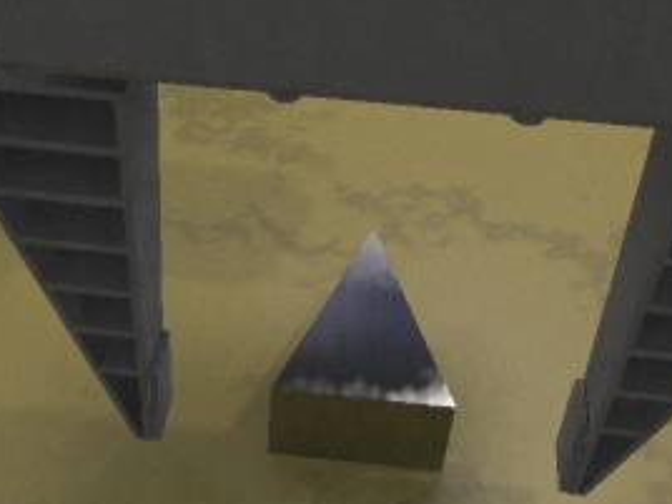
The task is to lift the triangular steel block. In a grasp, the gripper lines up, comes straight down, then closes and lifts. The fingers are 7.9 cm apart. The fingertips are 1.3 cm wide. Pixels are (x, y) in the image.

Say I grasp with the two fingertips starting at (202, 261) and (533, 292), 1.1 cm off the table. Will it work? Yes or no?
Yes
